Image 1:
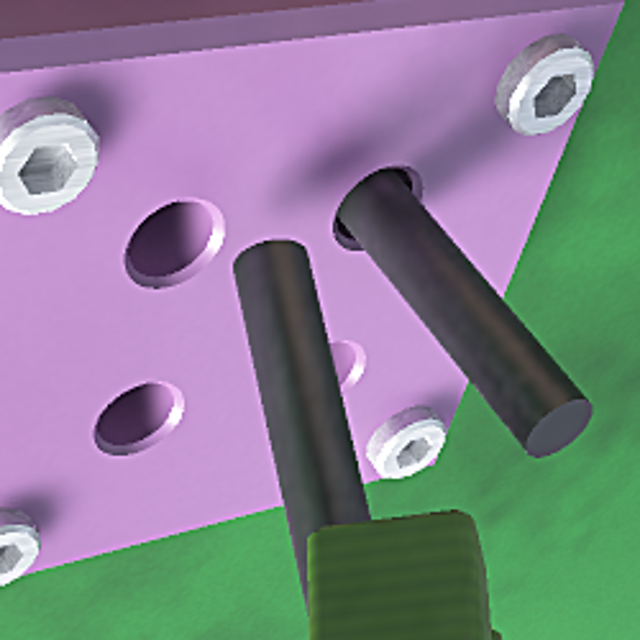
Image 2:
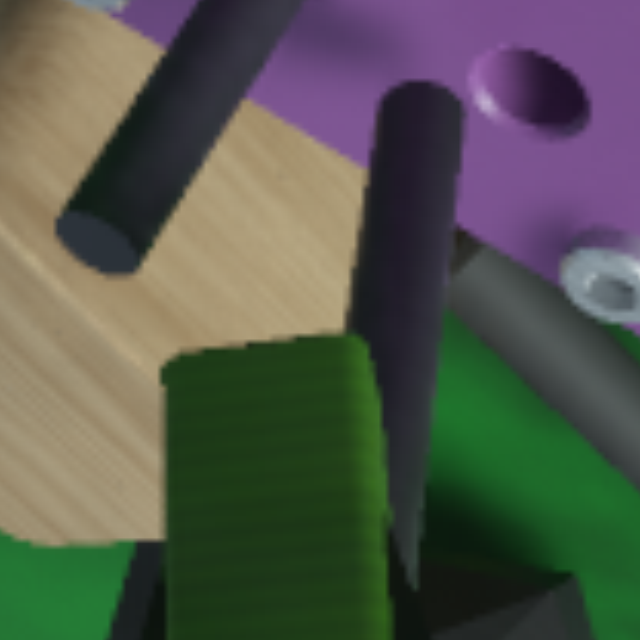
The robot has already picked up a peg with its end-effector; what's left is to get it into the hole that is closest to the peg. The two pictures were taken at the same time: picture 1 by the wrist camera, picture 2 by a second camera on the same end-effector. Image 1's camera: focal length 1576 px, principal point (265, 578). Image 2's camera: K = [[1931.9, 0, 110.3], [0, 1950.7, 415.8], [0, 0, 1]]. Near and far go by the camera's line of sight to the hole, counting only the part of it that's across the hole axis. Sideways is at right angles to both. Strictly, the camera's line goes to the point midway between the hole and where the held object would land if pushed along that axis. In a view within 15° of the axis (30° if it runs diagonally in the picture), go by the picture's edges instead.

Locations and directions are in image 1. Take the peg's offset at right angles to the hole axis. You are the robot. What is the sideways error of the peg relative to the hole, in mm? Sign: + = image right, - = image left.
+3.7 mm

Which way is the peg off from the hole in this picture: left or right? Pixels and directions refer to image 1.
right

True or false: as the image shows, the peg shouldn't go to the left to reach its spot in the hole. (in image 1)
False

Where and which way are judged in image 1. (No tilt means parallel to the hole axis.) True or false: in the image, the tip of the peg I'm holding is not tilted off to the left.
True

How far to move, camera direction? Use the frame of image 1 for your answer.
1.7 mm toward the camera.

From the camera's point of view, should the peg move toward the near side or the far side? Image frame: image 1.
Toward the near side.

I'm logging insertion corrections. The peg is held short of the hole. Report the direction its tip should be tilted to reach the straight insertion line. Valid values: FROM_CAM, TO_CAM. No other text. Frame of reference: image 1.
FROM_CAM

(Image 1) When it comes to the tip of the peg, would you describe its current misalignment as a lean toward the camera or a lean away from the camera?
Toward
